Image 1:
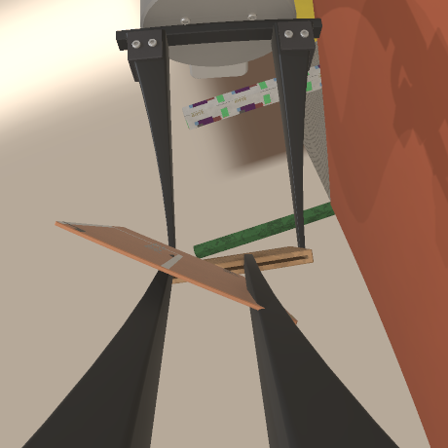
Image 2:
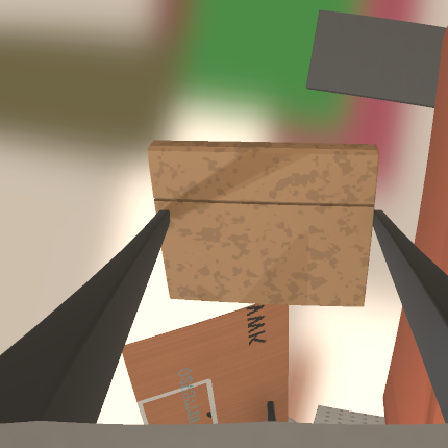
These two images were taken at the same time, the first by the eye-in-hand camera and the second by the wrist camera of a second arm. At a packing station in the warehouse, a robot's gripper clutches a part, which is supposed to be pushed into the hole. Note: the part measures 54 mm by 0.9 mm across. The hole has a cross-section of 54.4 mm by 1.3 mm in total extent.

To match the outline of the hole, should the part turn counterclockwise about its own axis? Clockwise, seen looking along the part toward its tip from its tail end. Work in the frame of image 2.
Yes

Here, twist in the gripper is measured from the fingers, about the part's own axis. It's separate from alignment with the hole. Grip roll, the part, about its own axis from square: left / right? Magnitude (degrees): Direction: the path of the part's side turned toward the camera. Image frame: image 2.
Right, 23°

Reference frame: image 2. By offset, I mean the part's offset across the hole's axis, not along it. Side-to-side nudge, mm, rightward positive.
18.0 mm

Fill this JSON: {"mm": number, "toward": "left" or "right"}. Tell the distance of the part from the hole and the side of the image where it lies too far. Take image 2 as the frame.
{"mm": 18.0, "toward": "left"}

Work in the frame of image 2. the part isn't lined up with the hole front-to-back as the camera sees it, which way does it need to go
back, away from the camera

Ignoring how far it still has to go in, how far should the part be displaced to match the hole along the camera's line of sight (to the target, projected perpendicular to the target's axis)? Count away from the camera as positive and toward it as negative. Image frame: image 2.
+4.0 mm
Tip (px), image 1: (190, 255)
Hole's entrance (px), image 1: (237, 267)
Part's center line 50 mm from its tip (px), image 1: (183, 263)
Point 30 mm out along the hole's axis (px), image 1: (243, 274)
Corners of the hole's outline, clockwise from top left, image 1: (169, 276), (305, 255), (305, 258), (169, 279)
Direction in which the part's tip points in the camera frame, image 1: [0.00, 0.04, 1.00]
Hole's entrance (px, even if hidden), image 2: (266, 299)
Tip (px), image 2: (207, 320)
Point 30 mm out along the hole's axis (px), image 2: (268, 364)
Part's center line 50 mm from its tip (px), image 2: (220, 417)
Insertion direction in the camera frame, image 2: [-0.02, -0.88, -0.48]
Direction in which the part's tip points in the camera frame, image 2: [-0.02, -0.88, -0.47]
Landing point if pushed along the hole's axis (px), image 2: (206, 312)
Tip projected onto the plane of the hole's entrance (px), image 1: (190, 255)

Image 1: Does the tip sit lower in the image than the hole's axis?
No

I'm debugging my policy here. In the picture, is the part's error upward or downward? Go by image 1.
Upward
